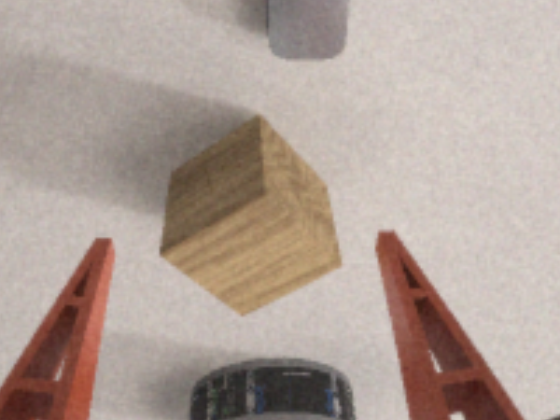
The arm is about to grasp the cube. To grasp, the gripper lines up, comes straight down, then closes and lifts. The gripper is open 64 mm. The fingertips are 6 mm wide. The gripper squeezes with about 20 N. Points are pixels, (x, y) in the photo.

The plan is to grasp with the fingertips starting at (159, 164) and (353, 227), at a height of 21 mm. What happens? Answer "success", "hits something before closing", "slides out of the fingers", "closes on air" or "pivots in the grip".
success
